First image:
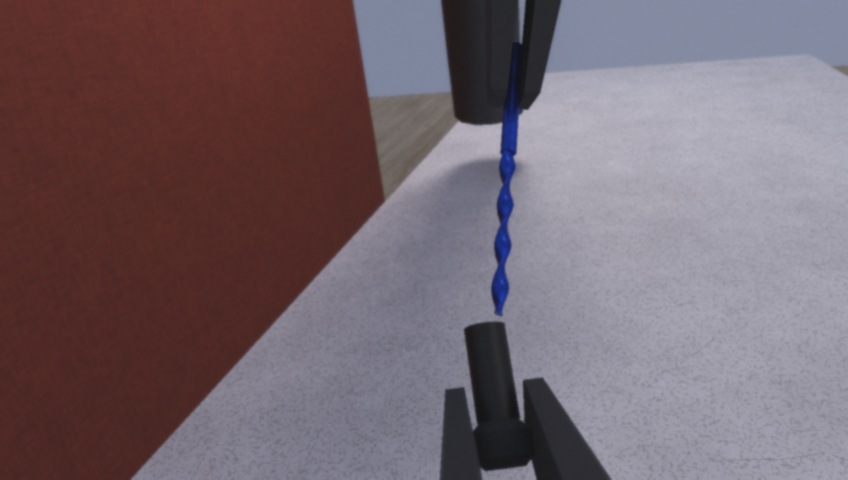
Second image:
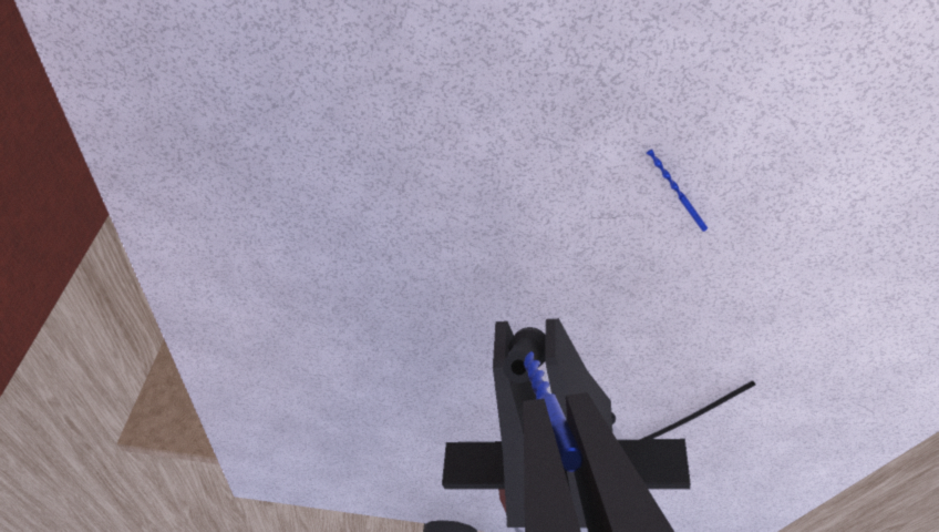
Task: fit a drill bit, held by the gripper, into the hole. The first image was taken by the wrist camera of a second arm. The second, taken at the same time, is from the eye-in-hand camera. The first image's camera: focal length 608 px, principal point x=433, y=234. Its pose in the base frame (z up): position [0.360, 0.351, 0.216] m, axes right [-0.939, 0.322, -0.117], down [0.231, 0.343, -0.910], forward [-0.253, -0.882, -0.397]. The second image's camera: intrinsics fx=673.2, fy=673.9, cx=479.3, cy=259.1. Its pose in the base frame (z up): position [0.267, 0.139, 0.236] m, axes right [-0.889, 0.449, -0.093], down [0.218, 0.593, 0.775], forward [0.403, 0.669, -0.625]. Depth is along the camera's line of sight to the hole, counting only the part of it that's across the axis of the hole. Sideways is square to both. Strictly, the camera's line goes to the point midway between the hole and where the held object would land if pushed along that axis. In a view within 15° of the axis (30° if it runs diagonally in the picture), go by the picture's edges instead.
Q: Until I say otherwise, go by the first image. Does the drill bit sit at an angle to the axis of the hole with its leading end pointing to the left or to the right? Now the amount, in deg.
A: Left, 12°
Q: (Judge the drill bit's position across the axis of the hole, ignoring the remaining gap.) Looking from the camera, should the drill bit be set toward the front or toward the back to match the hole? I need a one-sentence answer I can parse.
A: It should be set toward the front.
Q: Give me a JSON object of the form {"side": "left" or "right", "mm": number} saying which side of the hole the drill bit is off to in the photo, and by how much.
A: {"side": "right", "mm": 3}
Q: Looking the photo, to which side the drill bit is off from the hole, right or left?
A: Right
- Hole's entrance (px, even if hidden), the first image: x=484, y=326
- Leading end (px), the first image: x=498, y=313
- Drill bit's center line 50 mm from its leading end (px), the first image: x=512, y=88
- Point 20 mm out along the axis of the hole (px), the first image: x=468, y=225
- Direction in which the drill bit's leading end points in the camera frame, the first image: [-0.10, 0.92, -0.37]
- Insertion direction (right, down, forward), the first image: [0.12, 0.92, -0.38]
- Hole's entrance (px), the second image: x=518, y=367
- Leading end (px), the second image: x=530, y=359
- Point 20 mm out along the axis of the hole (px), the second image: x=505, y=391
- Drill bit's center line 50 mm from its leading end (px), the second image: x=560, y=432
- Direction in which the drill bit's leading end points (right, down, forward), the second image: [-0.02, -0.08, 1.00]
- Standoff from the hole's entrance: 3 mm
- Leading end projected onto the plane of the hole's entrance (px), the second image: x=531, y=356
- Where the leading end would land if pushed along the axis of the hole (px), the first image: x=500, y=327
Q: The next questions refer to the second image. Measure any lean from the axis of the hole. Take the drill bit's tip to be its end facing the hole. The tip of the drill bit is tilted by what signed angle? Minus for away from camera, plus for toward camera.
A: -6°
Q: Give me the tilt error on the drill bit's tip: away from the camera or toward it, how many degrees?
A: Away from the camera, 6°
